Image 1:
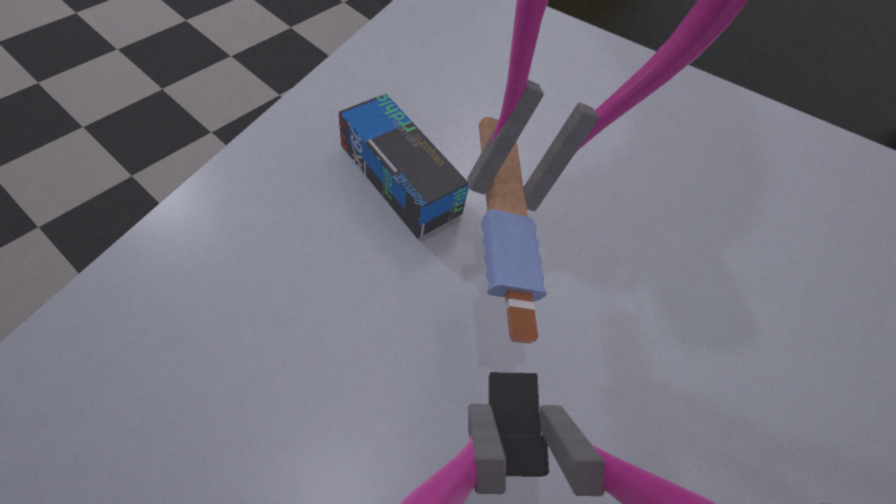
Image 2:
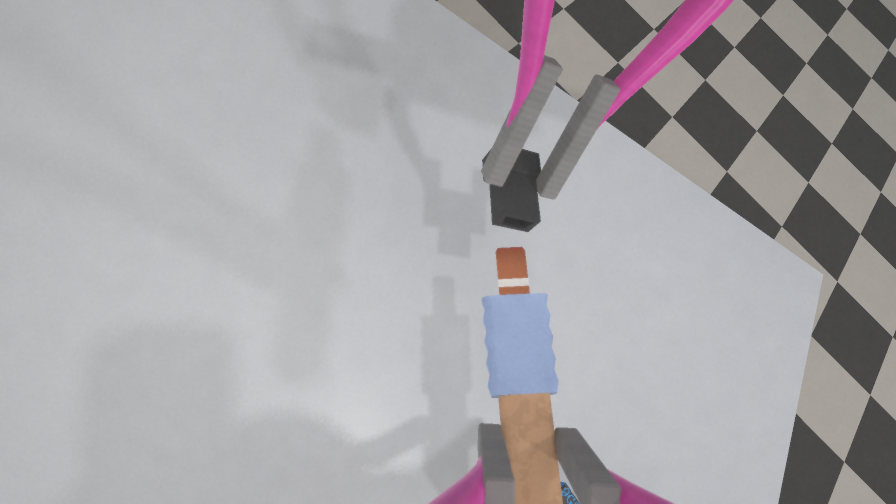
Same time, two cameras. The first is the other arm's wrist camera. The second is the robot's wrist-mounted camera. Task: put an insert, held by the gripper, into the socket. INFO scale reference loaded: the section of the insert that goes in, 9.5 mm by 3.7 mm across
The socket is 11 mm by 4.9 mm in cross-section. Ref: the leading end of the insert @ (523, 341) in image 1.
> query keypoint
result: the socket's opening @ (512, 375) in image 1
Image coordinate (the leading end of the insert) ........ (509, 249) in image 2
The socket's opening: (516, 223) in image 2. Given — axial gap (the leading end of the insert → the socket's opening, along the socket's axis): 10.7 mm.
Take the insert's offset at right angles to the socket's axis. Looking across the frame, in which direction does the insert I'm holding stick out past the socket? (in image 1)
To the right.
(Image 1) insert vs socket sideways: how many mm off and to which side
3.8 mm, right
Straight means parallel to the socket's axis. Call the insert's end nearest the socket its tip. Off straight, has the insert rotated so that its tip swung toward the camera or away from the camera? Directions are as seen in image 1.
Toward the camera
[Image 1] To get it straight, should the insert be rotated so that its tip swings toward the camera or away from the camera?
Away from the camera
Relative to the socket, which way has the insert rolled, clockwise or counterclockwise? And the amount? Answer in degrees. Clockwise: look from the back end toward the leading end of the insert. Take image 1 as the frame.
counterclockwise, 25 deg
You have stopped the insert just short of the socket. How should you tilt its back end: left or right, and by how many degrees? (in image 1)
Right, 4°
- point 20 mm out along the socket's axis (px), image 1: (510, 313)
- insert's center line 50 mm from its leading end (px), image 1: (507, 210)
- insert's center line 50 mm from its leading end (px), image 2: (525, 409)
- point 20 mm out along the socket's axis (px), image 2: (521, 277)
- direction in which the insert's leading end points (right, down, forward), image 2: [-0.05, -0.93, 0.37]
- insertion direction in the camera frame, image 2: [-0.02, -0.89, 0.45]
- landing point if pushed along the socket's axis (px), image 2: (507, 220)
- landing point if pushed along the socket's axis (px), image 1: (524, 375)
